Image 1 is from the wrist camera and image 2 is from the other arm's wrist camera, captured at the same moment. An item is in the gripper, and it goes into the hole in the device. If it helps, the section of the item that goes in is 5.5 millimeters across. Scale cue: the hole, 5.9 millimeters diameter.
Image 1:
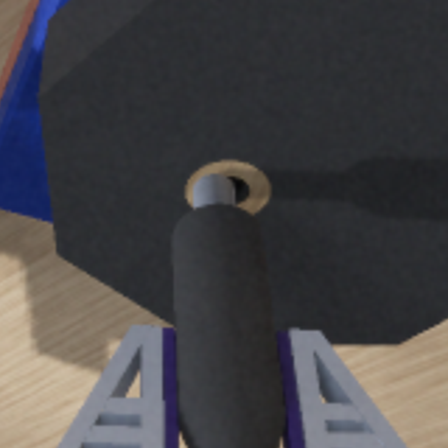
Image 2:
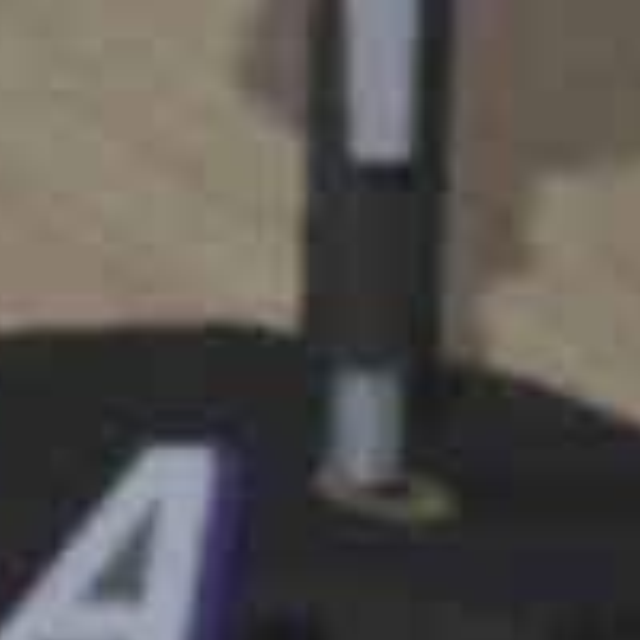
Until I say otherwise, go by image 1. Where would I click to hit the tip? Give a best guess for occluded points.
(213, 186)
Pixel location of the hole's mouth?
(228, 191)
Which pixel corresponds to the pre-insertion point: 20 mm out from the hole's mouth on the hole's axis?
(232, 307)
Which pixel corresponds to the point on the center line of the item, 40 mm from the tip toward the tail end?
(231, 412)
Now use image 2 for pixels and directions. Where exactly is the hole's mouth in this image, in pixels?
(384, 491)
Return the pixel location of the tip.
(363, 483)
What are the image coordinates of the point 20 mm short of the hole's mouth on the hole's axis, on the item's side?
(431, 256)
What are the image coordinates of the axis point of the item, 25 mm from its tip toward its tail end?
(375, 177)
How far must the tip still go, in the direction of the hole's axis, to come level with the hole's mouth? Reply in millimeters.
1 mm
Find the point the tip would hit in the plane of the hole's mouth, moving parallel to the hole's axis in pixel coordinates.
(361, 494)
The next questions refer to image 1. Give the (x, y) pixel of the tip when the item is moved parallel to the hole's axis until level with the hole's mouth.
(213, 181)
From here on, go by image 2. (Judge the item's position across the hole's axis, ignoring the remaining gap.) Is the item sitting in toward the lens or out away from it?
in
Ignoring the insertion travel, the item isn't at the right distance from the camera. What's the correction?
Move it farther from the camera.
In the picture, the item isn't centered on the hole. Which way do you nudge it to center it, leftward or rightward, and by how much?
Rightward, 2 mm
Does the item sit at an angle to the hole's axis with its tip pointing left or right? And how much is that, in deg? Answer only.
Right, 9°
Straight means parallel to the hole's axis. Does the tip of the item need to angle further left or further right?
Further left
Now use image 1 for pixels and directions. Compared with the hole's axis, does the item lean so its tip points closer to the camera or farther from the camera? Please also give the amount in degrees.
Farther, 8°
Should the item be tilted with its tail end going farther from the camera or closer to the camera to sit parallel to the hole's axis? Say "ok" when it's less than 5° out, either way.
Farther
